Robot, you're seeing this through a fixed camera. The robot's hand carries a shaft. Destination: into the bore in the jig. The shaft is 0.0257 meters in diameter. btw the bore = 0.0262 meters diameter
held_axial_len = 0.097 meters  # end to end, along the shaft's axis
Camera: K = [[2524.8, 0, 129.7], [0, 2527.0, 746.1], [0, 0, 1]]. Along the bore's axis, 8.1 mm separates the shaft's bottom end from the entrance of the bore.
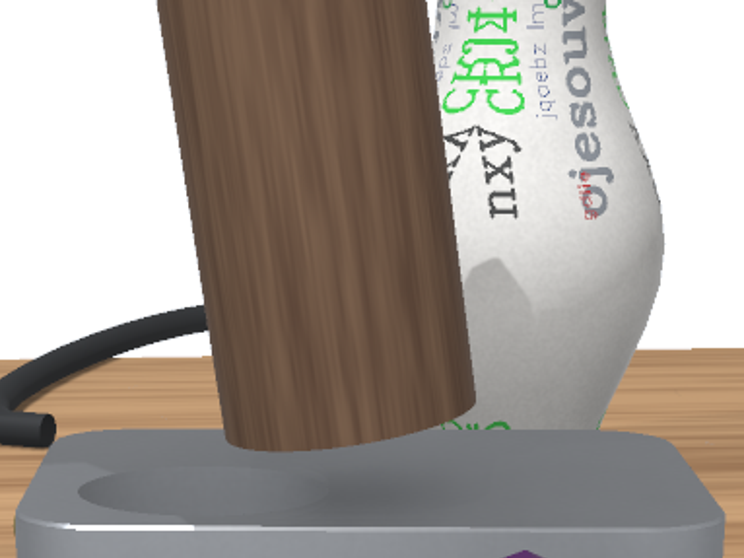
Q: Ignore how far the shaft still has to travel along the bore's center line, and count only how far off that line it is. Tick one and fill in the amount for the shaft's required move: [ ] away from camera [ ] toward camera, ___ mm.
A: Away from camera, 2.8 mm
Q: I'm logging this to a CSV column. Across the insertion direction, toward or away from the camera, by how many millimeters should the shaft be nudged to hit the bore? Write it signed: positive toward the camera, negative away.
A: -2.8
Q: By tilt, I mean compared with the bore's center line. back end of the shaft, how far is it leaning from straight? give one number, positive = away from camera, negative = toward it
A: -2°
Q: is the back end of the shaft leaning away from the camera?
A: no
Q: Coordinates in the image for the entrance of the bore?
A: x=203, y=490
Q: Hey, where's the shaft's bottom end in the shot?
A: x=349, y=417
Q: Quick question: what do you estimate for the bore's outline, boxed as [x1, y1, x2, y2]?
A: [78, 466, 327, 515]
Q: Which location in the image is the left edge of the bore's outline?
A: x=78, y=489
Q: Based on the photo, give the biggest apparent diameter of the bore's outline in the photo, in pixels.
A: 250
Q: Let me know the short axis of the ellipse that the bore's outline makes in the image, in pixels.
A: 50
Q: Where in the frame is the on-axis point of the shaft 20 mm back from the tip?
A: x=322, y=221
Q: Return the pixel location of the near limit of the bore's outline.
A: x=199, y=516
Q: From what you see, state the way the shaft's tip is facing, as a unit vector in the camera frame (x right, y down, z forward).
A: [0.17, 0.93, 0.32]
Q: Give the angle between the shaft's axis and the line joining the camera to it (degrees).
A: 78
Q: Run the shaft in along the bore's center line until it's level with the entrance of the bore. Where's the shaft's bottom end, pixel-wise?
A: x=348, y=495
